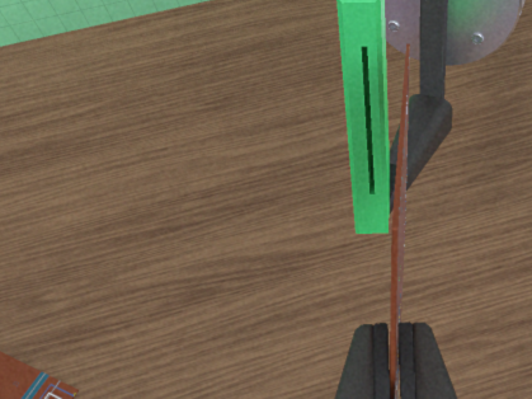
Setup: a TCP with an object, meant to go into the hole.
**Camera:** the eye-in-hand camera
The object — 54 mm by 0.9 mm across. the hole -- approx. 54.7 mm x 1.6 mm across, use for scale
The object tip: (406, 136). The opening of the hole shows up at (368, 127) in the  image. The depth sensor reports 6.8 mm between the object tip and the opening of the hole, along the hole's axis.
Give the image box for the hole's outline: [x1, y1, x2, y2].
[361, 48, 374, 193]
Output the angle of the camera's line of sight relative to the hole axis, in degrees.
39
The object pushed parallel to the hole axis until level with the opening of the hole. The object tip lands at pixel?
(405, 121)
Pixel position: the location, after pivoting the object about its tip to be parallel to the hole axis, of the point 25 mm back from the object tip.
(407, 201)
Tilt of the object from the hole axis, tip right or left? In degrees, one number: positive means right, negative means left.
3
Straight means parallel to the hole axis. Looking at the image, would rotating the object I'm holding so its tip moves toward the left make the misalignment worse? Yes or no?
No
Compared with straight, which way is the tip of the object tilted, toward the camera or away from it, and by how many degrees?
Away from the camera, 14°
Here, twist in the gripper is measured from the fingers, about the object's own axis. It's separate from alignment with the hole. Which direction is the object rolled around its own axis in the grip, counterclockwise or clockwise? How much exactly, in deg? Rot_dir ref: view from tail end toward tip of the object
2° clockwise
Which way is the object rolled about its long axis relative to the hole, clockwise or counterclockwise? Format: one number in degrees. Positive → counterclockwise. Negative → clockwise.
-2
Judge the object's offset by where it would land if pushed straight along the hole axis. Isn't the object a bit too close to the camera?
Yes
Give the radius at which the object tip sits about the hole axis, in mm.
10.9
